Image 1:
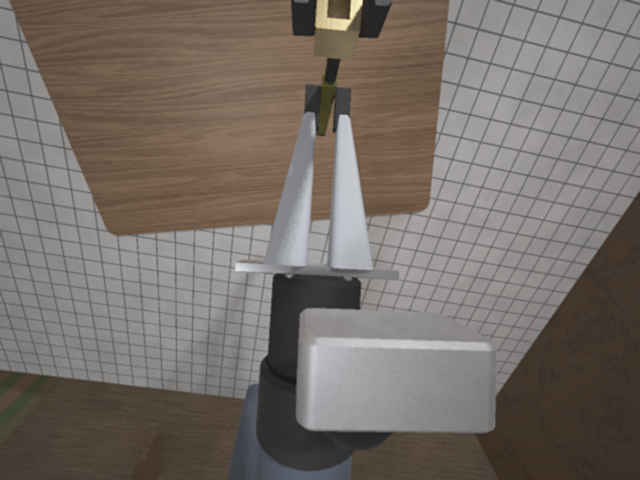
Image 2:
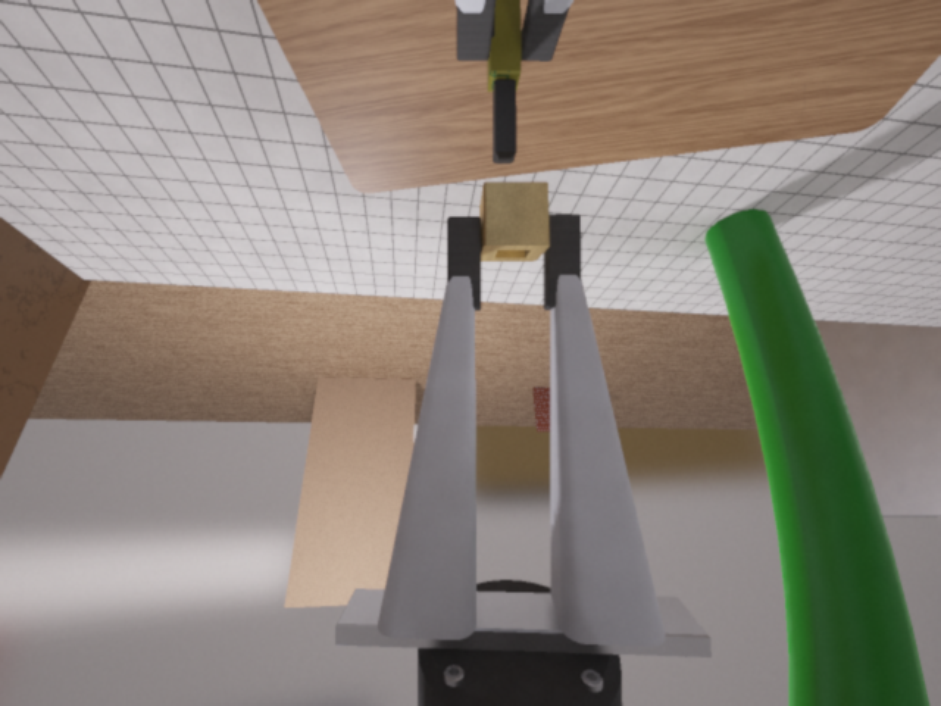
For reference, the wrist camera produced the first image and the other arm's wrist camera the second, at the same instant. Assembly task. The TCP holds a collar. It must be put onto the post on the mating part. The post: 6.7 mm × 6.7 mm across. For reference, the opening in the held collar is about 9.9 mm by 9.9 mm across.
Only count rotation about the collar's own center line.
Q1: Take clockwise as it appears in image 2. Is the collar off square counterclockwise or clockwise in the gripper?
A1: clockwise
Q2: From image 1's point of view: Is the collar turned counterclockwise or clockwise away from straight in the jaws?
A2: clockwise
